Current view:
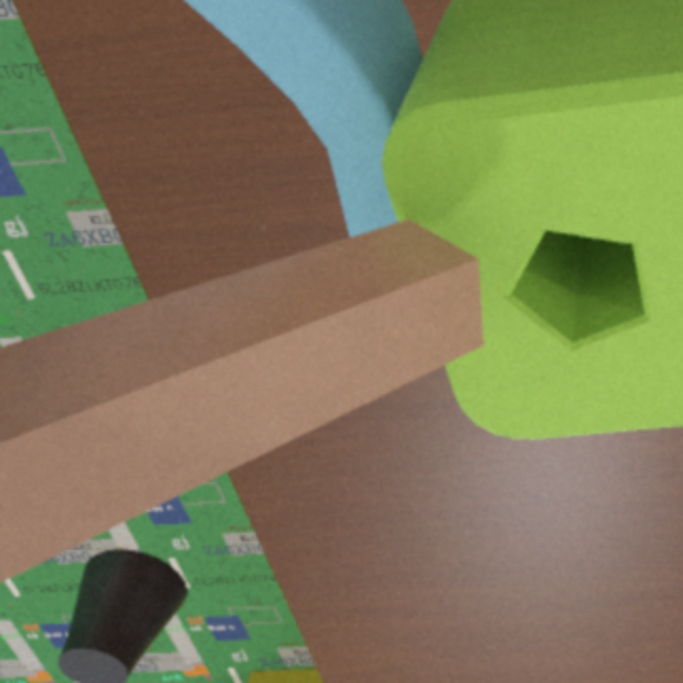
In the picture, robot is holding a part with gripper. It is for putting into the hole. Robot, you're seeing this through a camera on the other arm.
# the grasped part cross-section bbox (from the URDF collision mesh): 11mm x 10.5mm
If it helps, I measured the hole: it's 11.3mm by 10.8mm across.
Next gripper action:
Swing the part's rear end 32° right and 8° farther from the camera, pivoting on its tip. Twist it 4° counterclockwise, as seen from its rear end. Move the part 11 mm right. Then guide it straight in.

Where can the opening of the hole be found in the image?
(581, 289)

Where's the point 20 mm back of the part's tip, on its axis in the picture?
(225, 376)

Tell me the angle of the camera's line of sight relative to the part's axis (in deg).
45

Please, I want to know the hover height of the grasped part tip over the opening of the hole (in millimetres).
5

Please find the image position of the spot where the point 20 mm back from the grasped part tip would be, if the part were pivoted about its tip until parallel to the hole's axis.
(383, 470)

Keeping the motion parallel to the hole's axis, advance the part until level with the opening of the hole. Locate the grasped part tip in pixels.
(449, 255)
